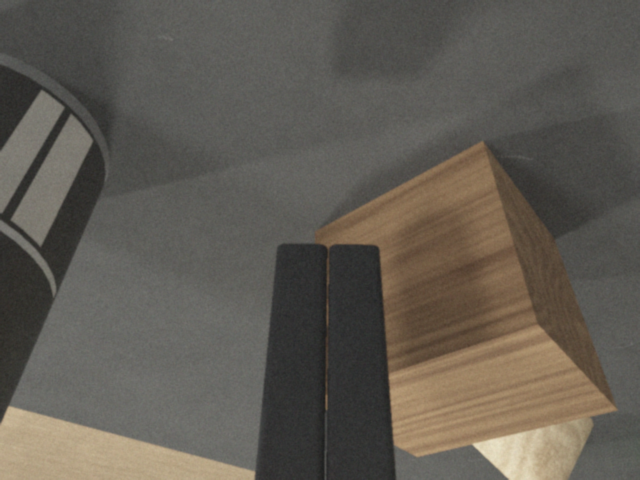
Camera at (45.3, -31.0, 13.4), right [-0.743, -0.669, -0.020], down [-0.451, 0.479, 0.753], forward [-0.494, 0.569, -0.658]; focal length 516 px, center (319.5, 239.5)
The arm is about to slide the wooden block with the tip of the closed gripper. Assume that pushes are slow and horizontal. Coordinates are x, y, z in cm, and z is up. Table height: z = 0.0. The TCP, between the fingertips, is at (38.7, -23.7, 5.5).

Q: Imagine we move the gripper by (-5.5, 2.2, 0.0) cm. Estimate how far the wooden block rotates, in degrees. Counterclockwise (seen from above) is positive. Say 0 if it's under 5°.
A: 17

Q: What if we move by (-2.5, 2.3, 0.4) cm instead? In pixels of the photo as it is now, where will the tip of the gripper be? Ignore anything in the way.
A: (337, 347)

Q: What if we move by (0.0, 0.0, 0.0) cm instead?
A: (327, 262)
